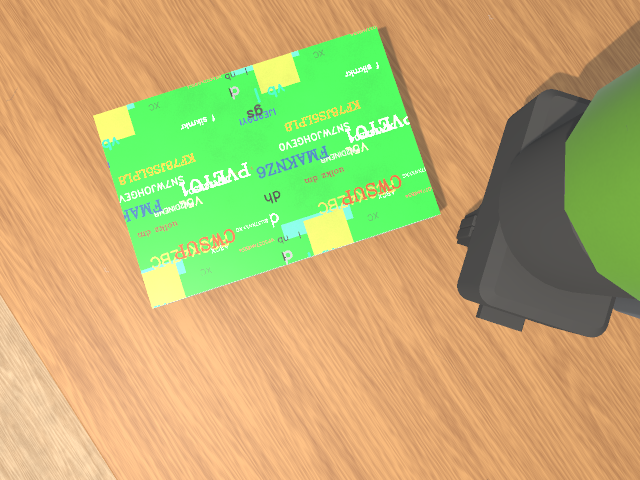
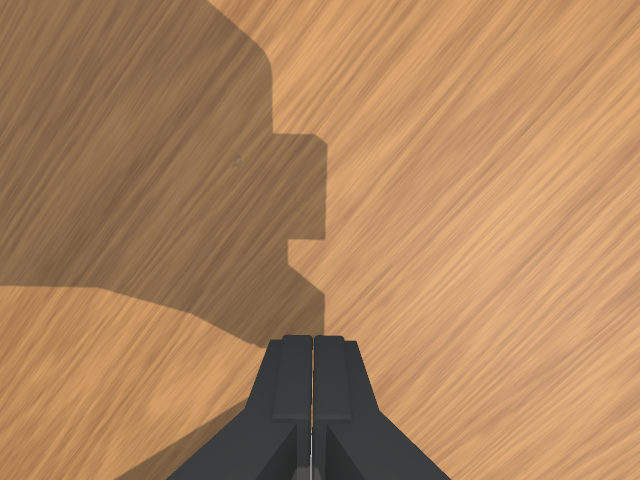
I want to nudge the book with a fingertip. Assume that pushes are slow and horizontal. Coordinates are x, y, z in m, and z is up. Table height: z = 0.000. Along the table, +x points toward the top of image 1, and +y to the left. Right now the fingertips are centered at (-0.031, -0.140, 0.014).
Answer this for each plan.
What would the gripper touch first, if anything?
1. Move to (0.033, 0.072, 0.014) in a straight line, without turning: The book
